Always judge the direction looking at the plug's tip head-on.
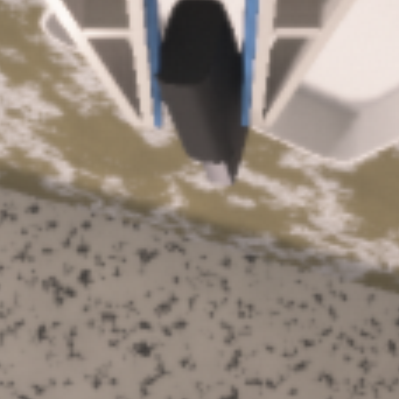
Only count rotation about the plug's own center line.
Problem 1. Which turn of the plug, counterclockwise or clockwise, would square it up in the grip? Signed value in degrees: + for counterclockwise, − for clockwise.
-14

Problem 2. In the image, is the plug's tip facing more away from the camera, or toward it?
away
